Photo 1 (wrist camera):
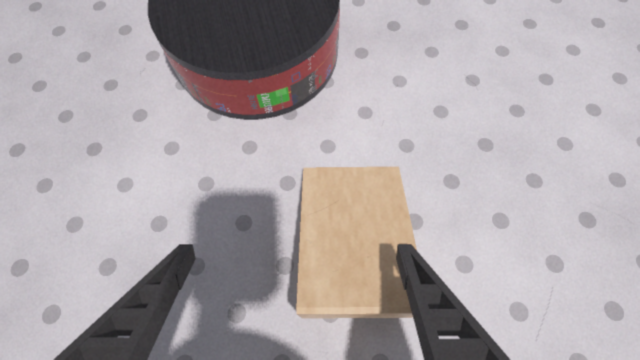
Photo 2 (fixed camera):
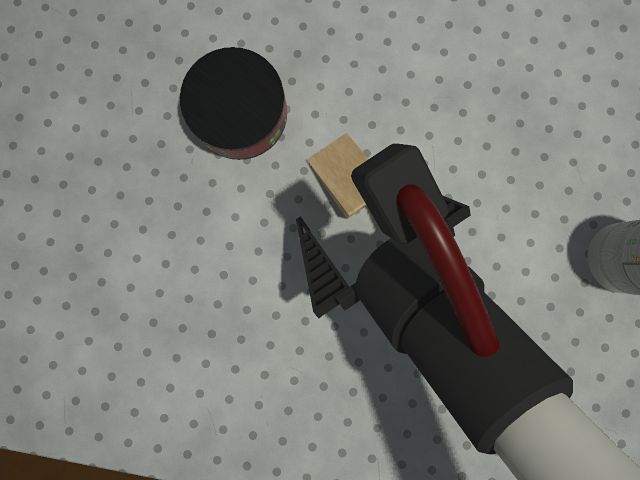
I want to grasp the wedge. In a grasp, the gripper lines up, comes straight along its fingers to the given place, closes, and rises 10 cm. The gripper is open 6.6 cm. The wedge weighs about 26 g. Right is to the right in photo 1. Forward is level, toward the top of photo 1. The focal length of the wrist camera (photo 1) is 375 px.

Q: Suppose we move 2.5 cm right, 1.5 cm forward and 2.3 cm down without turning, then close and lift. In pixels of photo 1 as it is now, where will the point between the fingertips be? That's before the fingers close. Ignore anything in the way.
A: (363, 225)

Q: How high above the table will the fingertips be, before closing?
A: 1.1 cm

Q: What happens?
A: It's held firmly, and lifts cleanly.

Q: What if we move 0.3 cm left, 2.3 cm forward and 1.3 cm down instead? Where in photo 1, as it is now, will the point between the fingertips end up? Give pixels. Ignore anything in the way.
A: (290, 198)

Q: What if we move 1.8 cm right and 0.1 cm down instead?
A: (349, 252)

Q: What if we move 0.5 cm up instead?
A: (293, 248)
